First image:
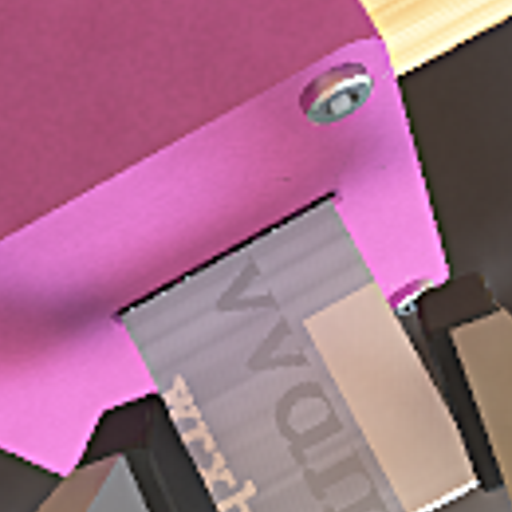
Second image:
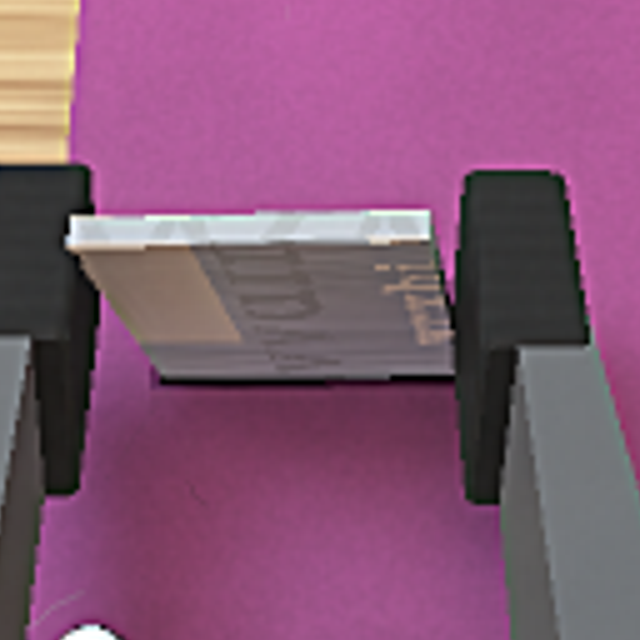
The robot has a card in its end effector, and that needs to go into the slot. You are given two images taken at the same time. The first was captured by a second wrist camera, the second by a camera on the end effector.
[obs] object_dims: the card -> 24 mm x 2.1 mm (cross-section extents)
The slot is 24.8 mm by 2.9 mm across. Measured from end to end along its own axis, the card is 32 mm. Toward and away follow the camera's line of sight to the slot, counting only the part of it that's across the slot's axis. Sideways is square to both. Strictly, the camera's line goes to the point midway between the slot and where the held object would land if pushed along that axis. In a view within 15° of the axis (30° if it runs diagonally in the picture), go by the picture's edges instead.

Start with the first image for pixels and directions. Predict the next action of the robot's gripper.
It's lined up and straight, so push it straight in.
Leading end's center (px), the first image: [226, 259]
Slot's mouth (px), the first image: [227, 257]
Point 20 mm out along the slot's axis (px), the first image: [318, 428]
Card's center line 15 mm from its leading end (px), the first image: [294, 387]
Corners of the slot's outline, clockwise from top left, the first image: [115, 313], [333, 192], [337, 201], [124, 321]
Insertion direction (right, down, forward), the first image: [-0.46, -0.86, 0.23]
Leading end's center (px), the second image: [311, 364]
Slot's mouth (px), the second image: [309, 364]
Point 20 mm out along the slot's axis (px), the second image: [271, 285]
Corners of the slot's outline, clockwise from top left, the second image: [159, 348], [464, 344], [465, 380], [157, 383]
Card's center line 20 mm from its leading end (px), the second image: [274, 285]
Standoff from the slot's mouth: 0.2 mm
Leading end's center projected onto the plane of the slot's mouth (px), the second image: [311, 365]
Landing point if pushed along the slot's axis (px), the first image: [225, 258]
